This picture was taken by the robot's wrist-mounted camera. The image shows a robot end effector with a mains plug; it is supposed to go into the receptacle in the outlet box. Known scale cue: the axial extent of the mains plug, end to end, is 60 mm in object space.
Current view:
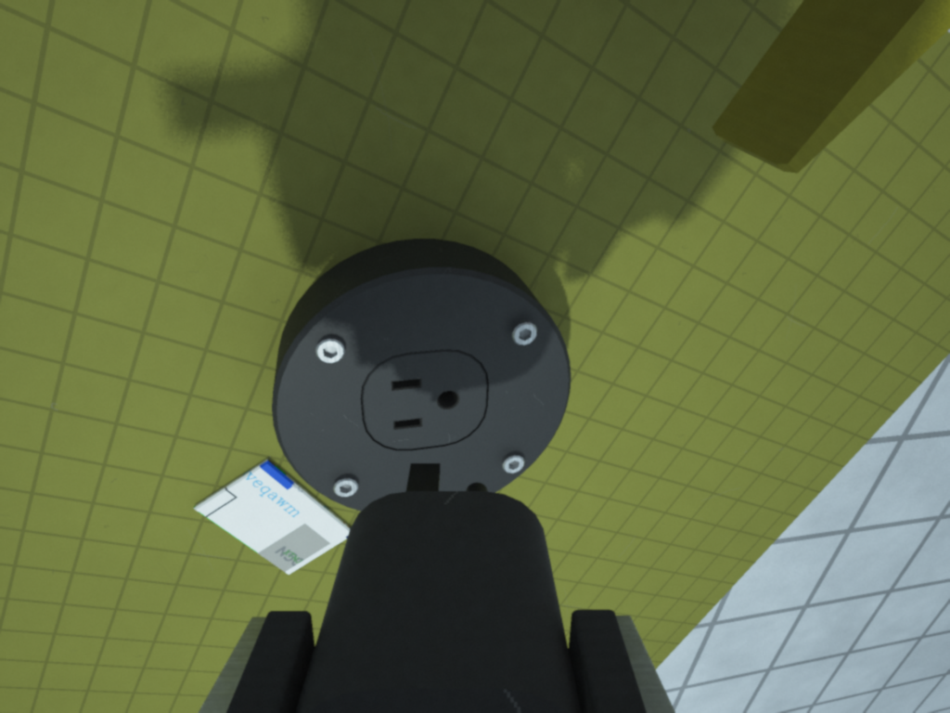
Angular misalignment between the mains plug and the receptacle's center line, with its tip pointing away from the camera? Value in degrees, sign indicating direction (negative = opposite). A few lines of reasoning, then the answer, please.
If it were straight, the mains plug would be seen about 46° from end-on
It's seen about 34° from end-on
Its rear end leans 46 - 34 = 12° toward the camera, so its tip points away from the camera
So: 12

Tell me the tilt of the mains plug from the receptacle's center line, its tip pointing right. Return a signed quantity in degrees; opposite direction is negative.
10
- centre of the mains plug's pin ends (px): [449, 490]
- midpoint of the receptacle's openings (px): [426, 402]
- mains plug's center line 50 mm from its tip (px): [440, 707]
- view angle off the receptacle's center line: 37°
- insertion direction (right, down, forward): [-0.23, -0.49, 0.84]
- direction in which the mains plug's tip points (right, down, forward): [-0.01, -0.34, 0.94]
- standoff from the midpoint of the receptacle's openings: 31.9 mm
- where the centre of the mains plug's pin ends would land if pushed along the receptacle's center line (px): [426, 405]
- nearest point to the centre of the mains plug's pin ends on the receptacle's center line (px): [449, 486]
